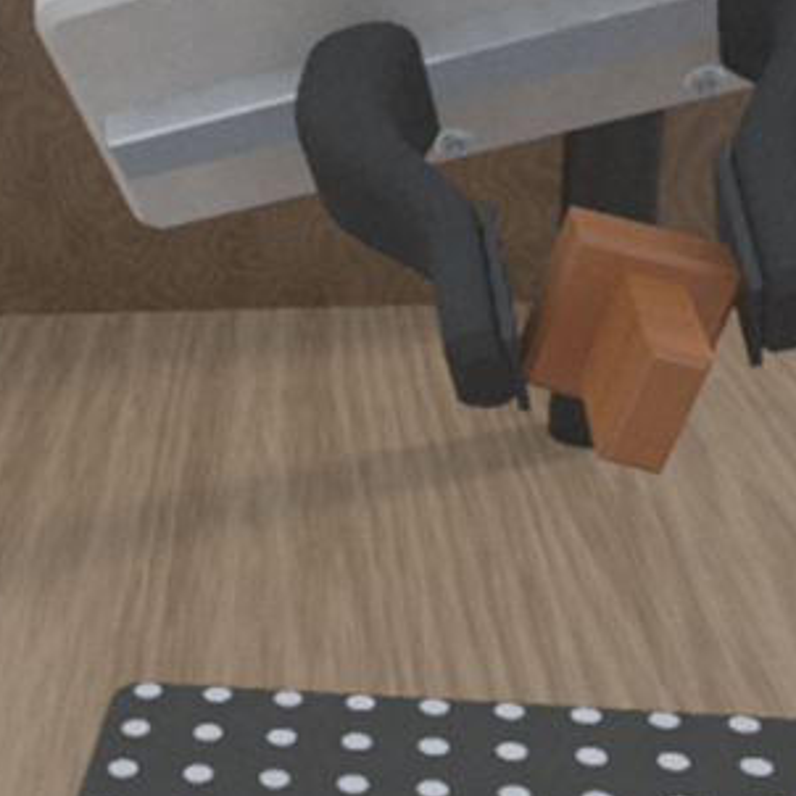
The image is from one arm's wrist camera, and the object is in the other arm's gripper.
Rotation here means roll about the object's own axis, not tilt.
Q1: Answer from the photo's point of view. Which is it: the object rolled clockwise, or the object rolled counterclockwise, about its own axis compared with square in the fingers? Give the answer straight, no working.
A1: Clockwise

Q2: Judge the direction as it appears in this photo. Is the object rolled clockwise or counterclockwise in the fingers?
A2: Clockwise

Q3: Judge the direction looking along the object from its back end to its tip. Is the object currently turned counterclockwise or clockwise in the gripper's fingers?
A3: Counterclockwise
